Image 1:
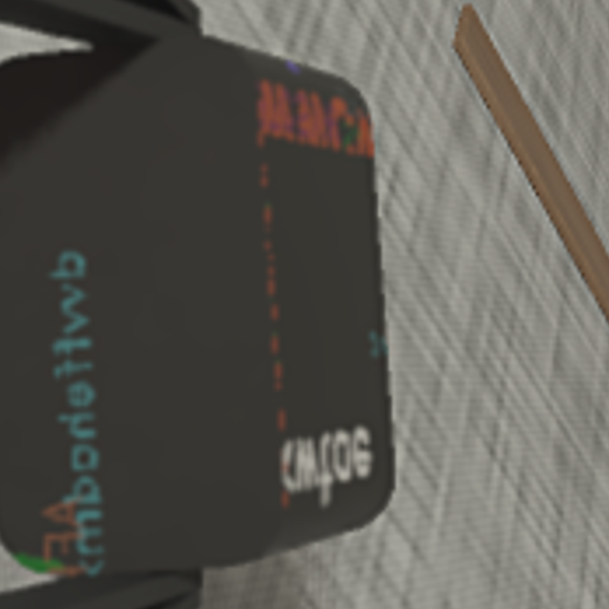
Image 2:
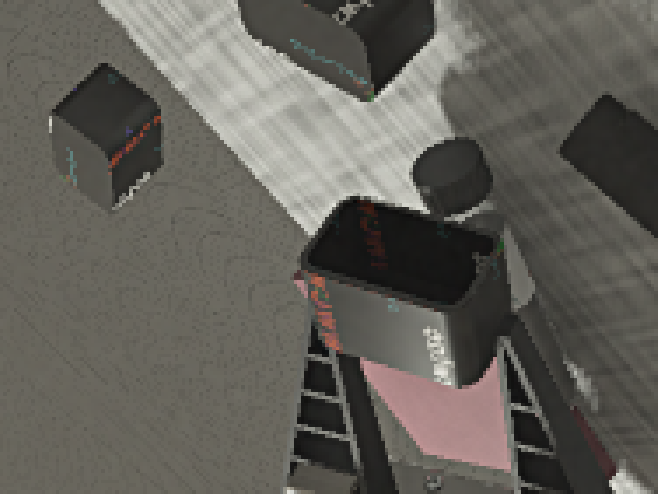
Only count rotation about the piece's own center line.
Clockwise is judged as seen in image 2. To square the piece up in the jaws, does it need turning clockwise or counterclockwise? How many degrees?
counterclockwise, 4°
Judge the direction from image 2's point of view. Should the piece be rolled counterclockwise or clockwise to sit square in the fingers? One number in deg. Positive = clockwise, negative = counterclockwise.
-4
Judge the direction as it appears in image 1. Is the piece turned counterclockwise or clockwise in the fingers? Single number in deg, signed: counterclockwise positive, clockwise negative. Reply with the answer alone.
4
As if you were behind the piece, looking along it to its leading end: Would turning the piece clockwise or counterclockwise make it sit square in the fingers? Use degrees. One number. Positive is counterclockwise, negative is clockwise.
-4
